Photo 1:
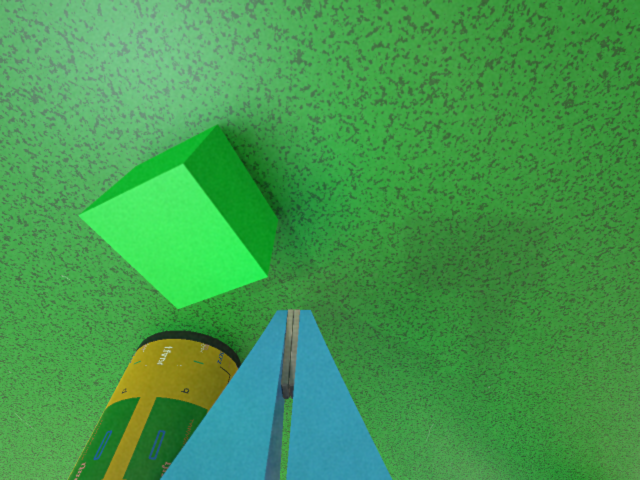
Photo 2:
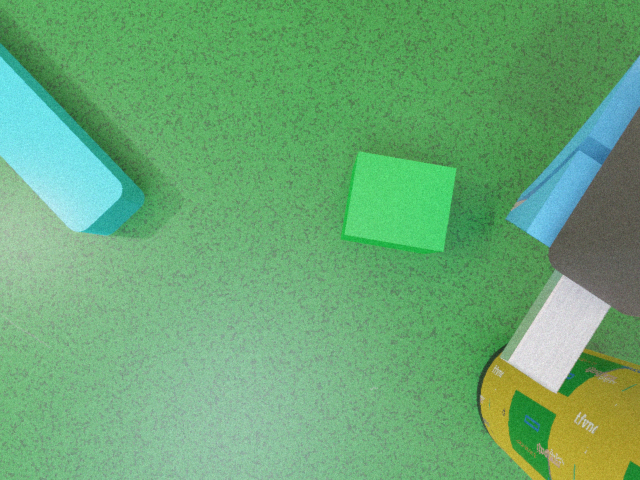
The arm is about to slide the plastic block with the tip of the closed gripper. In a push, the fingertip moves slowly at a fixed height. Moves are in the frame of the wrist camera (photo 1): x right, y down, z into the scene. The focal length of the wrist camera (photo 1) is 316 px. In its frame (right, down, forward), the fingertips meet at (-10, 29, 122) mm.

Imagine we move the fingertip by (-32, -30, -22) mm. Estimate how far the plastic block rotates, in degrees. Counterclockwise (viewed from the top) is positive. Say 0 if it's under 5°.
-24

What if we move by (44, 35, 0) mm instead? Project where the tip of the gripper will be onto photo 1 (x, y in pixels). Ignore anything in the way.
(409, 406)
